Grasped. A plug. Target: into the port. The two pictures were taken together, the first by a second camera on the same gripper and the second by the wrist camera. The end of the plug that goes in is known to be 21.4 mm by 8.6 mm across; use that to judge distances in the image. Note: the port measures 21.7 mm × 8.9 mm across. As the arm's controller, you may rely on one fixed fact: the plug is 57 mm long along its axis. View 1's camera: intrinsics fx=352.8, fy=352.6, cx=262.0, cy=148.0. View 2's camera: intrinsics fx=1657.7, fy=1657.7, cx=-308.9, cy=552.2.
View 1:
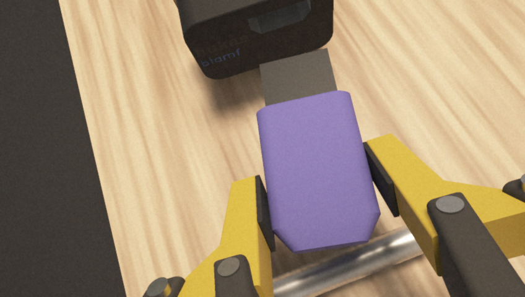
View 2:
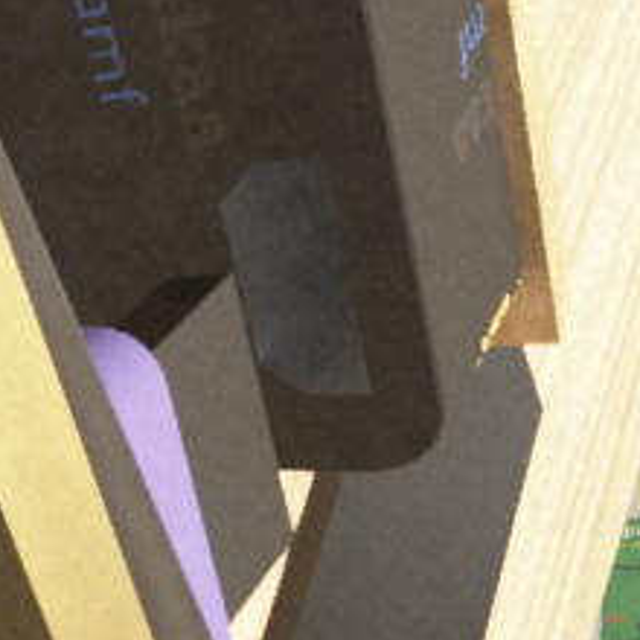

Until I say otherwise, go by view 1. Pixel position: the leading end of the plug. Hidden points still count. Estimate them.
(294, 63)
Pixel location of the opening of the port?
(280, 18)
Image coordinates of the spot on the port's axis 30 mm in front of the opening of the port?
(305, 90)
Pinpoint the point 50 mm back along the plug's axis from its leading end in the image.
(324, 219)
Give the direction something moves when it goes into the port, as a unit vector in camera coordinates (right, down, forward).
[-0.24, -0.89, 0.39]
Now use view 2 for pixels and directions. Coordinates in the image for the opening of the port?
(292, 282)
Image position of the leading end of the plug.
(210, 410)
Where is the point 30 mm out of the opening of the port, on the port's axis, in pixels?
(147, 494)
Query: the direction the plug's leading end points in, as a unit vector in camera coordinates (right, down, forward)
[0.59, -0.50, 0.63]
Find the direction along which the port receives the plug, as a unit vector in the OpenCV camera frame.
[0.55, -0.60, 0.58]
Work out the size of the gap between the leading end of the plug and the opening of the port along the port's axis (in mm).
20 mm
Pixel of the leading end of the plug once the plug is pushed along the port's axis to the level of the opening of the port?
(301, 275)
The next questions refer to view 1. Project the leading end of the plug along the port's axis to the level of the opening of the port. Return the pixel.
(278, 17)
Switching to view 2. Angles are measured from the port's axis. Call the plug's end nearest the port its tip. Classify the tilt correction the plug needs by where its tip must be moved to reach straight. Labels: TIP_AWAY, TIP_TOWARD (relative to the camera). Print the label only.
TIP_TOWARD
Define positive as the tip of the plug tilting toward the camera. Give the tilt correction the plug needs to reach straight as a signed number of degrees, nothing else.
5
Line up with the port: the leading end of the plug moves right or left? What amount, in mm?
0 mm
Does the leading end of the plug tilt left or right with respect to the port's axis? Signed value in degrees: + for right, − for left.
4
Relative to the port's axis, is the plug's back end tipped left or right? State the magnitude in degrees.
Left, 4°
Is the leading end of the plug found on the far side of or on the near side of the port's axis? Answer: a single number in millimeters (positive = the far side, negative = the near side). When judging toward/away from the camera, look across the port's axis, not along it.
-1
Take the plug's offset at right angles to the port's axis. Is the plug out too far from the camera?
No
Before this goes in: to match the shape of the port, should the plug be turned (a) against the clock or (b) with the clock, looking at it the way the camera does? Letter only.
b
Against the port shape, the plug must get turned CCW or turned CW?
CW
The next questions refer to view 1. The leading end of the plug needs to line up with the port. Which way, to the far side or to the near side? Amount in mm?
Far side, 1 mm
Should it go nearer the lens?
No
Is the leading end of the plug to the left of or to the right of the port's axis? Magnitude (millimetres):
0 mm
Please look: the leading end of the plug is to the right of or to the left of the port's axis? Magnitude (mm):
0 mm
